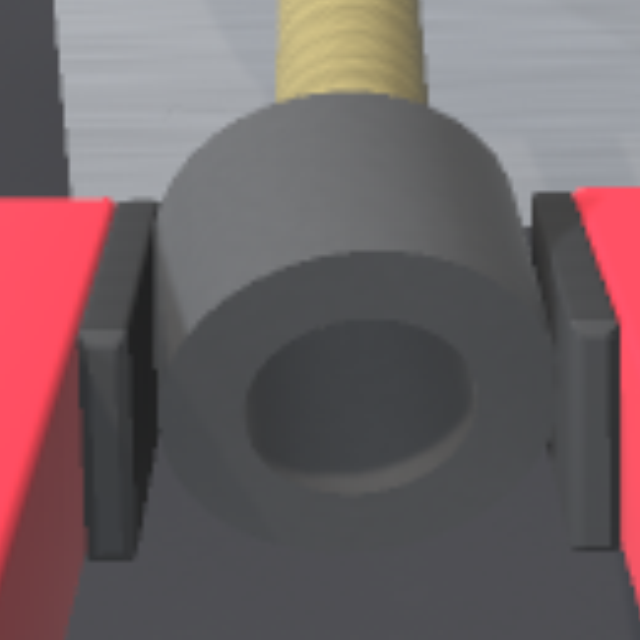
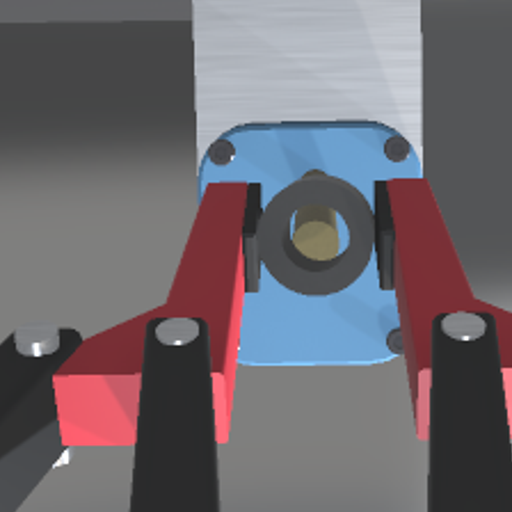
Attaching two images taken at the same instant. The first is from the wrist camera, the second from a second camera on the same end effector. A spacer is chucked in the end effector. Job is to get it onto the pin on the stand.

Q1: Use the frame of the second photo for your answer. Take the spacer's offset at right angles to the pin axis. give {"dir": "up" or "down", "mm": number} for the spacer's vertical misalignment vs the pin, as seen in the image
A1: {"dir": "up", "mm": 2.5}
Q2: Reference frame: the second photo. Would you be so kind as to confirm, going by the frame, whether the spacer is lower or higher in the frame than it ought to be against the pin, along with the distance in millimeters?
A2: Higher, 2.5 mm
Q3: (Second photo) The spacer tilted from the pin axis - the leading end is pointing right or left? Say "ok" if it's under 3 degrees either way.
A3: right
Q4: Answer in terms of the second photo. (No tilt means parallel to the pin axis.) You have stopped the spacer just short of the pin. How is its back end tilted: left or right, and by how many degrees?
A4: Left, 5°
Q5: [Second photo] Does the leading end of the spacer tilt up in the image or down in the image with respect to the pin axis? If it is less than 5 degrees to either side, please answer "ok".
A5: ok
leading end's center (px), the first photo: (336, 236)
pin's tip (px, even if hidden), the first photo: (354, 176)
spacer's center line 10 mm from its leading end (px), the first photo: (359, 397)
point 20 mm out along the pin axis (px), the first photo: (363, 498)
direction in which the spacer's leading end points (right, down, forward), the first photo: [-0.08, -0.49, 0.87]
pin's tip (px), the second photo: (315, 244)
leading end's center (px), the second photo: (321, 228)
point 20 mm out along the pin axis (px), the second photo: (315, 274)
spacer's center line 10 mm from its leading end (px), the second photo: (315, 237)
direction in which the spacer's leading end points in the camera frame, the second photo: [0.10, -0.04, 0.99]
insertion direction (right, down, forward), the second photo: [0.01, -0.10, 1.00]
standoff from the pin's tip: 0.9 mm
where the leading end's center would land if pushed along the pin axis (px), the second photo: (321, 227)
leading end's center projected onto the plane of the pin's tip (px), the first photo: (335, 223)
